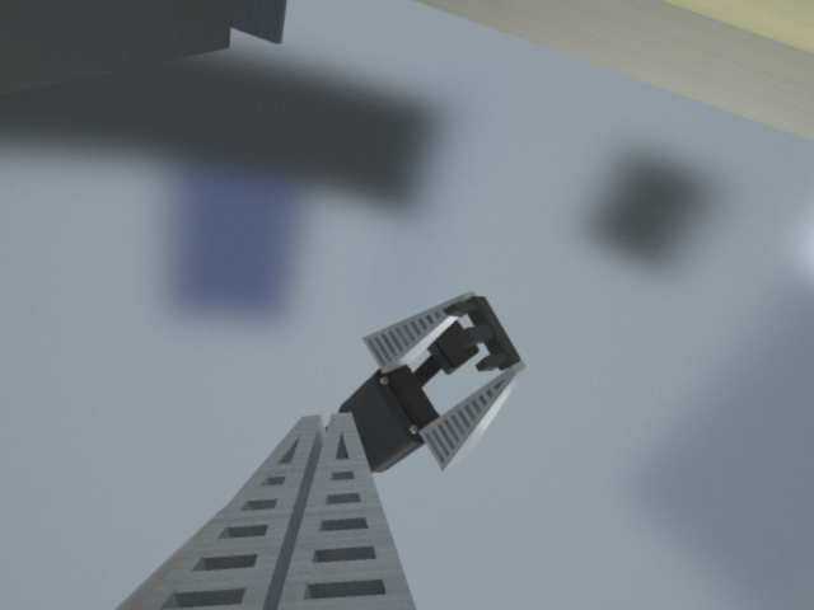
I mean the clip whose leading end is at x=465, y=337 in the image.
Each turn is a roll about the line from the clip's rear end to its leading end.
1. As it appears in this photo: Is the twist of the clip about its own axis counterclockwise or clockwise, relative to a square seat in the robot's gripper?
clockwise

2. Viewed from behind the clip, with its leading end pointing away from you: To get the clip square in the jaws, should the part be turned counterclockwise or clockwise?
clockwise

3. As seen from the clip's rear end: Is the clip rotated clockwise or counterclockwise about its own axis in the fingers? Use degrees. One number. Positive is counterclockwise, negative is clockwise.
5

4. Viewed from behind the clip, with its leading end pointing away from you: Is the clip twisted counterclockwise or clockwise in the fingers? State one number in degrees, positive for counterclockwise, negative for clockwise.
5
